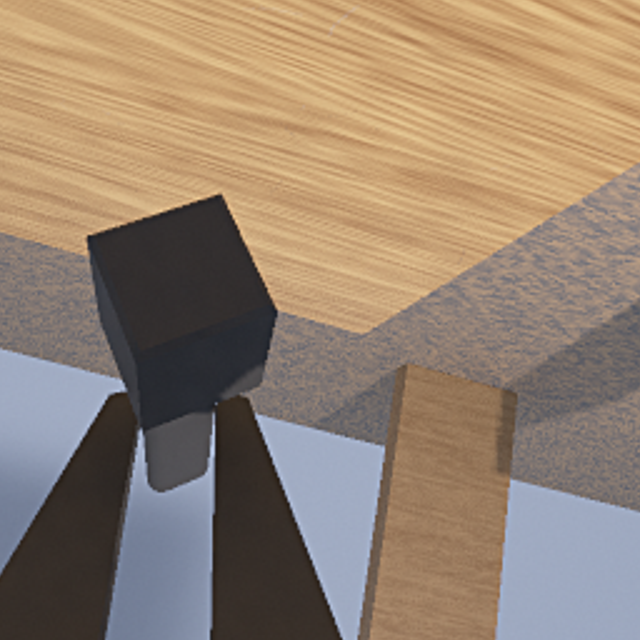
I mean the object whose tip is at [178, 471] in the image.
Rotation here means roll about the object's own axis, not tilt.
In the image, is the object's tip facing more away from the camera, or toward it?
Away
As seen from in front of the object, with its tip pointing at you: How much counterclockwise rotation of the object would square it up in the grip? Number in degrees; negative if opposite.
24
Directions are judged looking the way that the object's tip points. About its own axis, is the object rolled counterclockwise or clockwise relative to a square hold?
Counterclockwise
